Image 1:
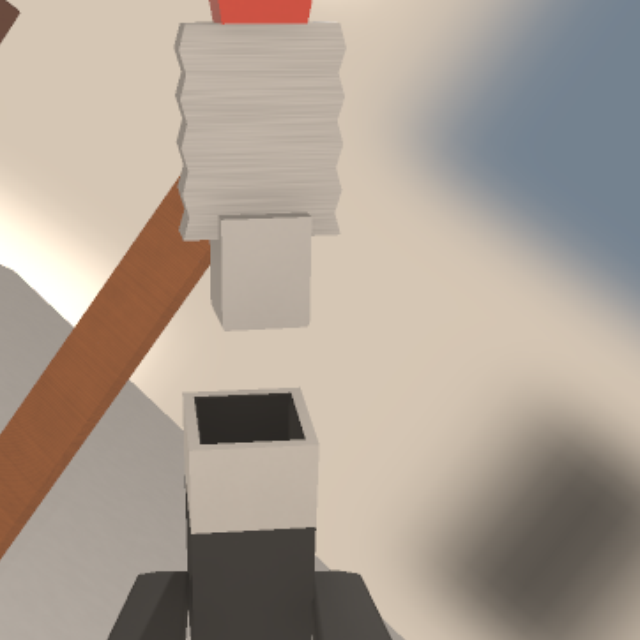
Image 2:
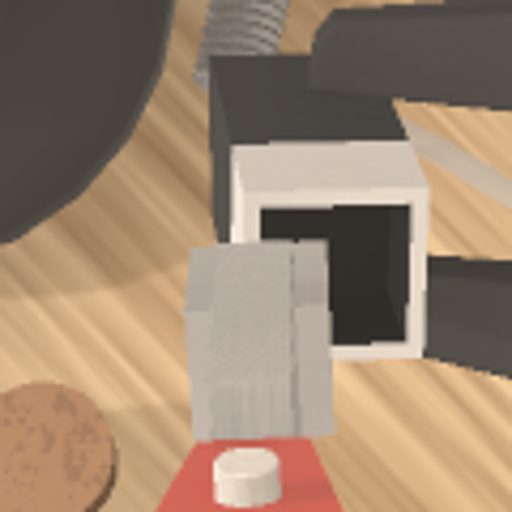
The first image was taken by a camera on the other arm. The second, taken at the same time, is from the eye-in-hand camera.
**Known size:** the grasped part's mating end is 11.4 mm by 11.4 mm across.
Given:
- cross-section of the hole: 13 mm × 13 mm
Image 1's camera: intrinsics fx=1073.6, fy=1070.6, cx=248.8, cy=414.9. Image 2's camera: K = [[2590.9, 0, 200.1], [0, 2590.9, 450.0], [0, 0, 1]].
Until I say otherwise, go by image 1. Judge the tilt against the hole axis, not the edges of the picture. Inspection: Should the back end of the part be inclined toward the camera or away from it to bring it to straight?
The back end should be inclined 5.8° toward the camera.

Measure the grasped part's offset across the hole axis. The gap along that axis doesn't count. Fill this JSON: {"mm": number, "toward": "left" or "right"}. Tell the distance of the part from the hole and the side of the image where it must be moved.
{"mm": 1, "toward": "left"}

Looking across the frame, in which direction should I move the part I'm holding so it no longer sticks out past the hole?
To the left.

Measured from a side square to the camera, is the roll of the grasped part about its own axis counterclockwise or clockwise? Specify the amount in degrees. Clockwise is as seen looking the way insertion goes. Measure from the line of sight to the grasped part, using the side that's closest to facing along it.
counterclockwise, 9.9 degrees

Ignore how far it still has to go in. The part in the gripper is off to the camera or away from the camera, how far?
Away from the camera, 8 mm.

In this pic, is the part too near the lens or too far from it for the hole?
Too far

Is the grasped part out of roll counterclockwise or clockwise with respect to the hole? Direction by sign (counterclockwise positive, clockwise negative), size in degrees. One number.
3.4

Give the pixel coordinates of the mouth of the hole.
(247, 417)

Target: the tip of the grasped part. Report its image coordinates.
(258, 317)

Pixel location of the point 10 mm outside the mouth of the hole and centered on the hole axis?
(247, 348)

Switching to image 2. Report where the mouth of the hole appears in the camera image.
(334, 276)

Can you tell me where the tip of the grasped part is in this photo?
(261, 304)

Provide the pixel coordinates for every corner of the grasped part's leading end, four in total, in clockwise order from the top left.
(194, 247), (323, 241), (328, 360), (202, 365)

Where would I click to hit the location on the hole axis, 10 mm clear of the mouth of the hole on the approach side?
(348, 321)

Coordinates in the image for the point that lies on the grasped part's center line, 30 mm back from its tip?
(257, 460)

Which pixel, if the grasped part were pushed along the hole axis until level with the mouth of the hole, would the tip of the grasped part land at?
(250, 255)

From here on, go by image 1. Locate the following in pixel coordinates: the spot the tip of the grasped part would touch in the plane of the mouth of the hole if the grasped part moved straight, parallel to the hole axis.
(258, 391)

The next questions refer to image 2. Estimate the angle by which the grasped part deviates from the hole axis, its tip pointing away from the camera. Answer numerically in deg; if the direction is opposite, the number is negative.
1.8

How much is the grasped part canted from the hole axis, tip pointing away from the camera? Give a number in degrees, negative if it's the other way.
1.8
